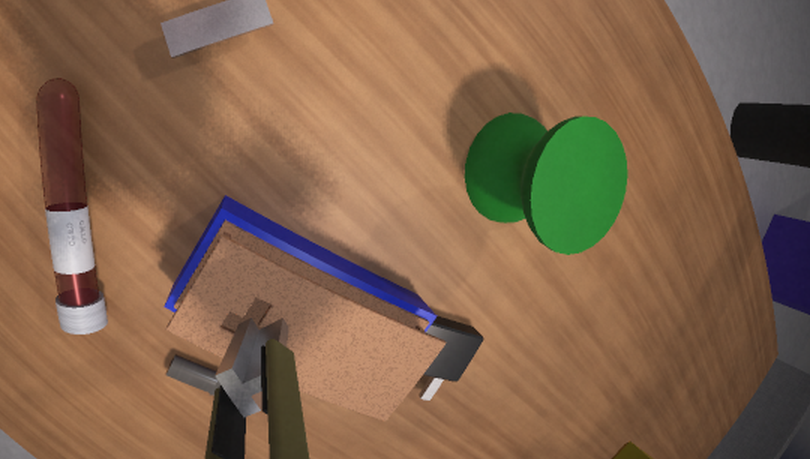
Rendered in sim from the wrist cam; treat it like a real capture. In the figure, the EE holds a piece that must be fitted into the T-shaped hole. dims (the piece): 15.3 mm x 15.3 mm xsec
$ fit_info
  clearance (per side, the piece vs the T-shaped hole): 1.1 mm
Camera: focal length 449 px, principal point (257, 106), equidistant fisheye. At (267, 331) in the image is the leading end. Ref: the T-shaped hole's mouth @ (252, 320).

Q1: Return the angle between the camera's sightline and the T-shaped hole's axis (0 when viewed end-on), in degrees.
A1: 27.8
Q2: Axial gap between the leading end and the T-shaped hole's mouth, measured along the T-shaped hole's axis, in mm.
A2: 4.3 mm
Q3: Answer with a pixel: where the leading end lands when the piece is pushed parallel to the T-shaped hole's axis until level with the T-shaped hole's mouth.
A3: (267, 326)
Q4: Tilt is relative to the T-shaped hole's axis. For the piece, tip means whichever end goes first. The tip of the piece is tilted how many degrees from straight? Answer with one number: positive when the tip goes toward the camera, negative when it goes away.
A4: -9.2°
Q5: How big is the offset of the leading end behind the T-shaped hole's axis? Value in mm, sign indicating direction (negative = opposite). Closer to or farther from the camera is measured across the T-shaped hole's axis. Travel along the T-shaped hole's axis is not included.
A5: 3.0
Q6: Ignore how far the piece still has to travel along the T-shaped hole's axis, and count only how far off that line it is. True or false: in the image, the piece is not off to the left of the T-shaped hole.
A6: True
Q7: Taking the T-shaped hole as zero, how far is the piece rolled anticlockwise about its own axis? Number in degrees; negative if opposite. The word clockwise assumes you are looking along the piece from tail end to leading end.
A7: -29.4
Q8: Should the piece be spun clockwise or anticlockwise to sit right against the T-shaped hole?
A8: anticlockwise
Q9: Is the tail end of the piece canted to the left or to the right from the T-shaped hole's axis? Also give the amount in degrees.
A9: 6.4° left
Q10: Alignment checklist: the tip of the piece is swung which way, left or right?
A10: right
